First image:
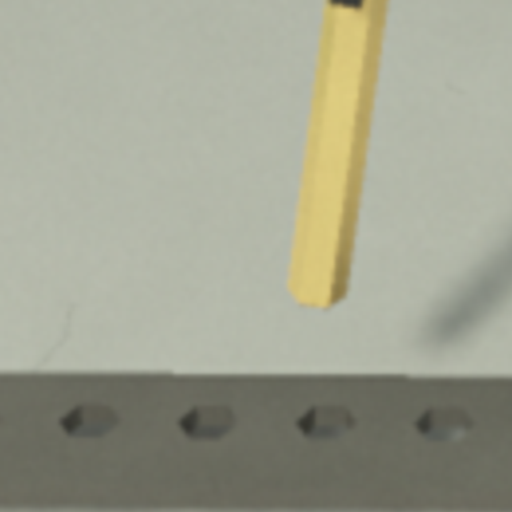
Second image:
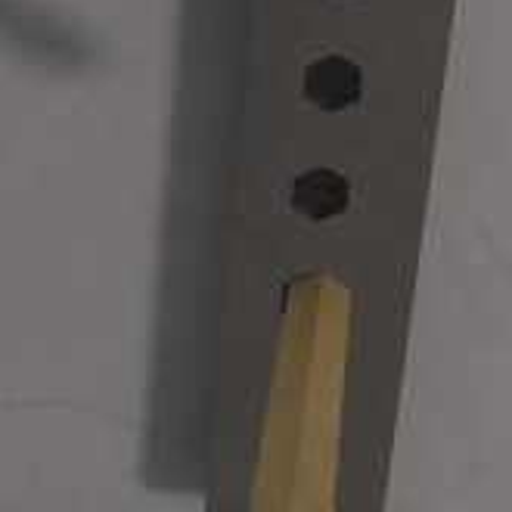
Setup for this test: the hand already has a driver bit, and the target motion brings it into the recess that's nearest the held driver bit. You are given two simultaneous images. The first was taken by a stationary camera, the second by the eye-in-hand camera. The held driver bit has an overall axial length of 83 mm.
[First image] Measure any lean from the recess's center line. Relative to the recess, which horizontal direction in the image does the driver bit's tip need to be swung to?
Right
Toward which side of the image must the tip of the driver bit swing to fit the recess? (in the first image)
Right
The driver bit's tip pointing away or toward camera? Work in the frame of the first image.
toward
